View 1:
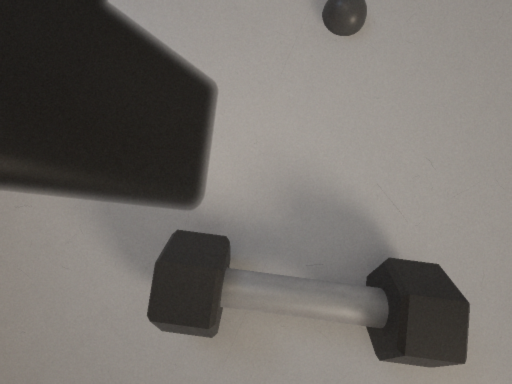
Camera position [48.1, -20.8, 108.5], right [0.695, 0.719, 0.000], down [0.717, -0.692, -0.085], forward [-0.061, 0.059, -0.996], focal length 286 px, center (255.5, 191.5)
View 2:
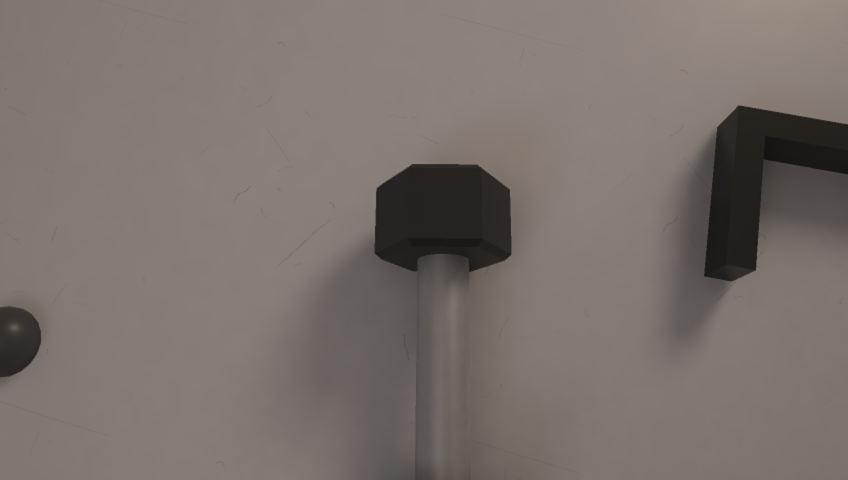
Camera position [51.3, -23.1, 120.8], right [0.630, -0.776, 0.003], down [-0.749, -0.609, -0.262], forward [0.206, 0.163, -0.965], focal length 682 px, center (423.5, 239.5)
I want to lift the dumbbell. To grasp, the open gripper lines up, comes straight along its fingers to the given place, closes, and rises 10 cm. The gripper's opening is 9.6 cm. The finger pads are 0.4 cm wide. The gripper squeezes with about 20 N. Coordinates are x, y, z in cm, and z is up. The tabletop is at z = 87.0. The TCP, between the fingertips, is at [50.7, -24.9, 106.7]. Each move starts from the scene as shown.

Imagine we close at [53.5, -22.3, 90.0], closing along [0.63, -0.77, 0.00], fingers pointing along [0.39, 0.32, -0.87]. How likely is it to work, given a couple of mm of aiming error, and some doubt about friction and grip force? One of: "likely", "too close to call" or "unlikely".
too close to call

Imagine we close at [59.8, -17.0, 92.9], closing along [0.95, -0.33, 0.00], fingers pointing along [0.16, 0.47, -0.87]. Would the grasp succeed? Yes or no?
No
